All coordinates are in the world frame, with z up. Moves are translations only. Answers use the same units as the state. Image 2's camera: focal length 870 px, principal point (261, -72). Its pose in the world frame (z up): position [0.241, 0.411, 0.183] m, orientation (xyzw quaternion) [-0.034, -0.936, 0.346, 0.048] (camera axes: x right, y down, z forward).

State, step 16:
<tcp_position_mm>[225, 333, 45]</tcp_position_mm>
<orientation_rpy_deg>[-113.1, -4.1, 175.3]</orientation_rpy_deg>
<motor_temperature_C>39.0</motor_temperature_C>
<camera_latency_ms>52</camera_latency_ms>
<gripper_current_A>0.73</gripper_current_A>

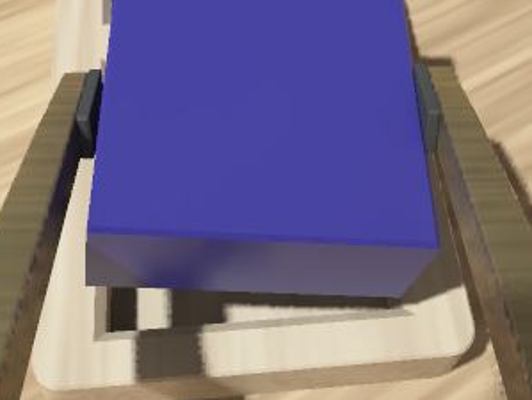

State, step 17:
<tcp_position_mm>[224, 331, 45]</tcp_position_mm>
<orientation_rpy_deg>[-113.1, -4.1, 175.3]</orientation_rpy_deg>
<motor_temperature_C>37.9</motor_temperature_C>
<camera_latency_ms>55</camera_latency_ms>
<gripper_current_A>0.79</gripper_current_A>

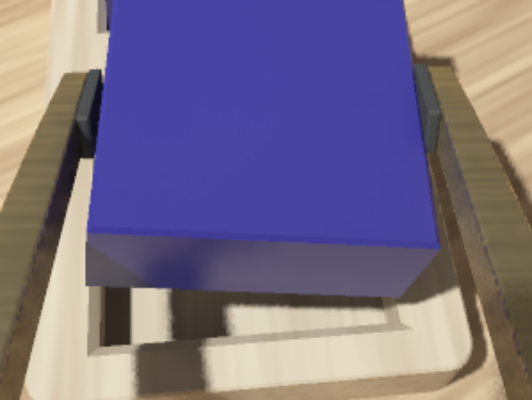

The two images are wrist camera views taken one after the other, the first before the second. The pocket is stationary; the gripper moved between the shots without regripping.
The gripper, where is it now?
[224, 331, 45]
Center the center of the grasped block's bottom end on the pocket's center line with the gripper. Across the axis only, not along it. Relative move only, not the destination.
[0, 2, 0]
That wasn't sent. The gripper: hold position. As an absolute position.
[224, 331, 45]
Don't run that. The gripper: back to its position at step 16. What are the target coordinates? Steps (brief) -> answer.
Now at [224, 331, 45]
Move by [1, 2, 0]
x: 224 + 1 = 225
y: 331 + 2 = 333
z: 45 + 0 = 45
Answer: [225, 333, 45]
